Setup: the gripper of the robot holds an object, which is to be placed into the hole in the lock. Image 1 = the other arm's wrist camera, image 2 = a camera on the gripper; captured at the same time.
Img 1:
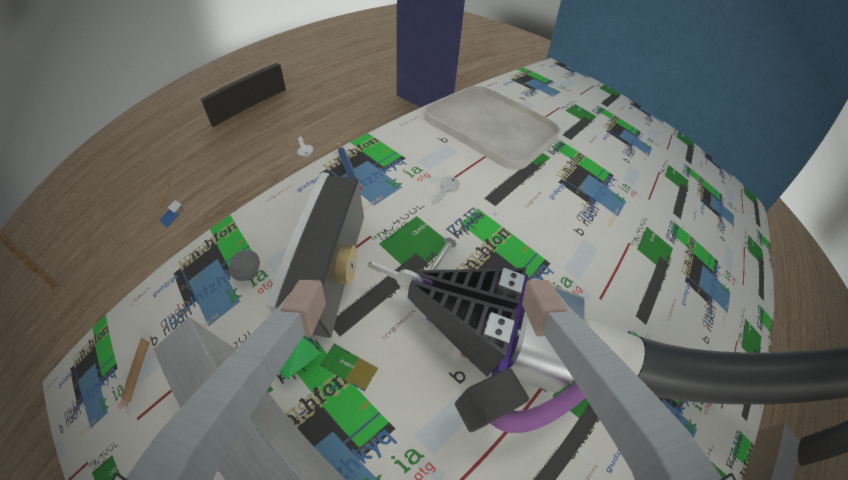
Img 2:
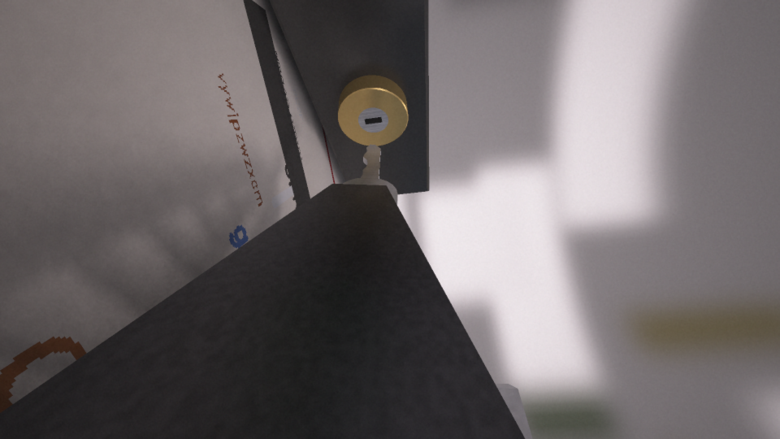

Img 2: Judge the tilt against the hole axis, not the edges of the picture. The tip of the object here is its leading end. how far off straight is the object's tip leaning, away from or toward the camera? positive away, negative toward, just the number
+16°

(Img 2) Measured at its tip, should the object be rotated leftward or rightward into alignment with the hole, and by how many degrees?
Leftward, 3°

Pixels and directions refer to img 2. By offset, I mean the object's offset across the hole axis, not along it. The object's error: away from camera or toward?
Away from the camera.

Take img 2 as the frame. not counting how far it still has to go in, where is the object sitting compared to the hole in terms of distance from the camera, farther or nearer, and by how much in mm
farther, 3.6 mm

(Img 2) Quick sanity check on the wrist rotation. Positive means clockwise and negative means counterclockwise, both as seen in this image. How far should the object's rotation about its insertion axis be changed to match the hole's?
-10°

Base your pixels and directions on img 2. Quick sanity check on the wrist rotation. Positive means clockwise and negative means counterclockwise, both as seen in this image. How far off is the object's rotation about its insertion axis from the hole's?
10°

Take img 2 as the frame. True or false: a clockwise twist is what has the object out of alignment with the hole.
True
